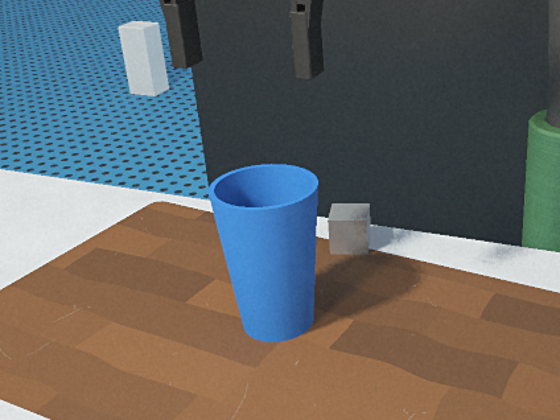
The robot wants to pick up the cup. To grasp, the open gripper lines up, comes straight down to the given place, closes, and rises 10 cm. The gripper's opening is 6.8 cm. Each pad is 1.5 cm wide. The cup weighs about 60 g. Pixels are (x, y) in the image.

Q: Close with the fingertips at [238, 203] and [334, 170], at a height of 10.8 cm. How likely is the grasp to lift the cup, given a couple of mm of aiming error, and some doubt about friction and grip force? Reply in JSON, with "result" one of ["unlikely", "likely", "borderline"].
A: {"result": "unlikely"}
